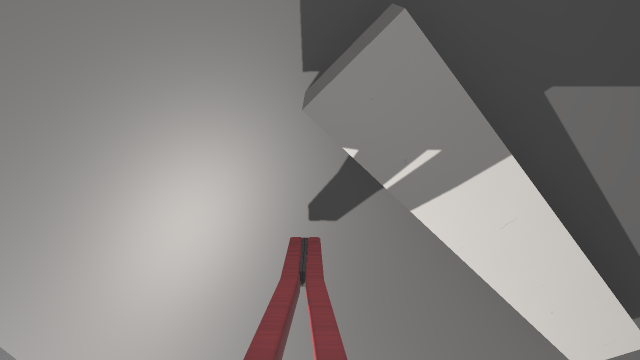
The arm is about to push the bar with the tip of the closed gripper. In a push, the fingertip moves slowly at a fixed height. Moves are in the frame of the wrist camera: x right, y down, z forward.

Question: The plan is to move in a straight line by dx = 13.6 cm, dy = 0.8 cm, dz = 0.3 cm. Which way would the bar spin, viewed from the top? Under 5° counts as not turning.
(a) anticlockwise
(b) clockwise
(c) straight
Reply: c
